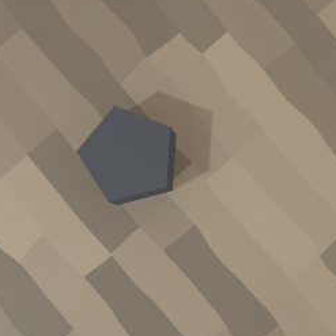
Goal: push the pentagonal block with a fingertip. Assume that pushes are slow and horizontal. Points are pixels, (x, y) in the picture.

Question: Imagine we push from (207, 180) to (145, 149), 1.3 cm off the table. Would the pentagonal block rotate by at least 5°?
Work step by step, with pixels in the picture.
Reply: In the picture, it goes mostly left.
The center of mass is at (131, 157).
The push's line passes above the center of mass.
Pushing left, above the center of mass, turns it counterclockwise.
Answer: Yes
